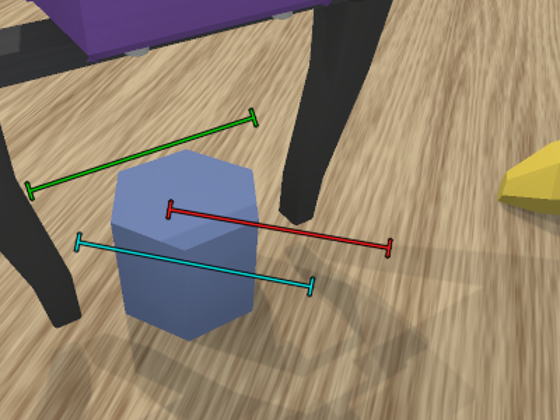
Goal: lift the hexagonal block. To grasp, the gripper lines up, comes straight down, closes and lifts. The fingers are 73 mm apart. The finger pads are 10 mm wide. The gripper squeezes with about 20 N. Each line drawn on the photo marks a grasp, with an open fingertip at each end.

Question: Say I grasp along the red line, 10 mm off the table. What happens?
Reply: A finger catches its edge, and pushes it aside.
